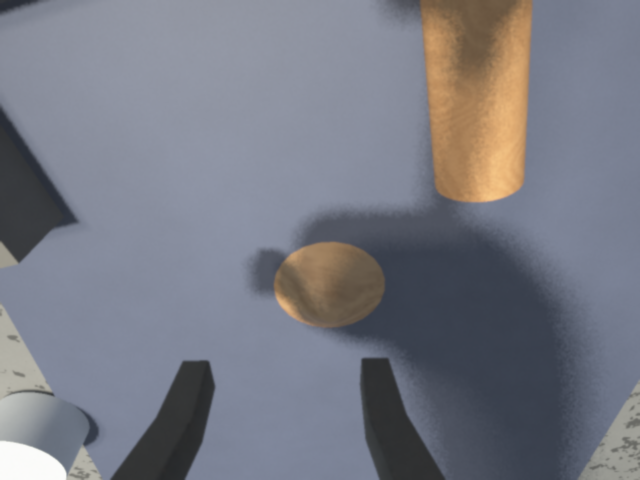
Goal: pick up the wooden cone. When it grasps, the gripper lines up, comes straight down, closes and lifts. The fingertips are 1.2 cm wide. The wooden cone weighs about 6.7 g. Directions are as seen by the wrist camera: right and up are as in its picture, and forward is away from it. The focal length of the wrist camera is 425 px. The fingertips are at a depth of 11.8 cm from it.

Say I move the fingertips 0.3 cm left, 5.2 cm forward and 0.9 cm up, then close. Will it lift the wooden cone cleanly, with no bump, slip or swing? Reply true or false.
false
